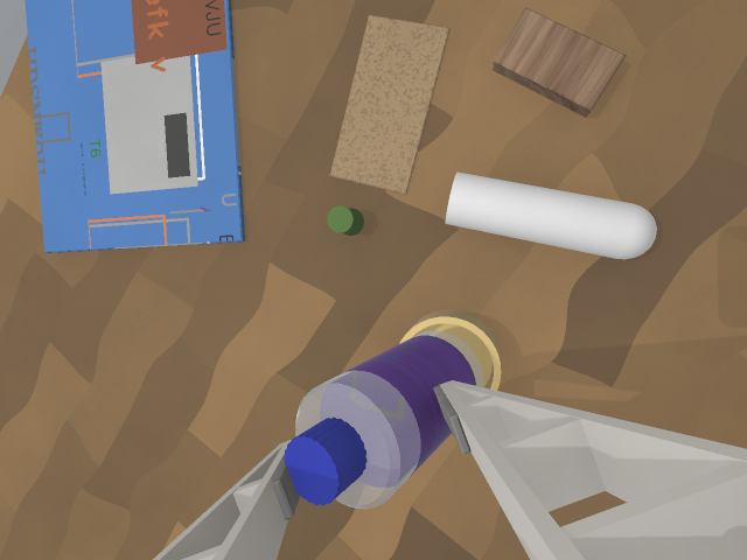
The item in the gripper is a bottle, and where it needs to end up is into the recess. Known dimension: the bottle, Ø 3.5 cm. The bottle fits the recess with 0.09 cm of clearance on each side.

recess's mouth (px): (446, 369)
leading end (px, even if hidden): (441, 373)
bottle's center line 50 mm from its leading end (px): (371, 425)
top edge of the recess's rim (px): (446, 323)
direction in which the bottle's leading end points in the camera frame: [0.54, -0.13, 0.83]
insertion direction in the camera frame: [0.22, -0.05, 0.97]
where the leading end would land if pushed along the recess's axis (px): (442, 370)
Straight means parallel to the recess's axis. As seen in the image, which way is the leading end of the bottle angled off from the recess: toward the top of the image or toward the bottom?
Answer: top
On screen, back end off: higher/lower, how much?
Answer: Lower, 5°
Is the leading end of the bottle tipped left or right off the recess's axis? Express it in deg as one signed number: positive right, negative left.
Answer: 20
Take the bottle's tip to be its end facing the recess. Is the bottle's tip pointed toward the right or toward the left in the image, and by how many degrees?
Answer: Toward the right, 20°
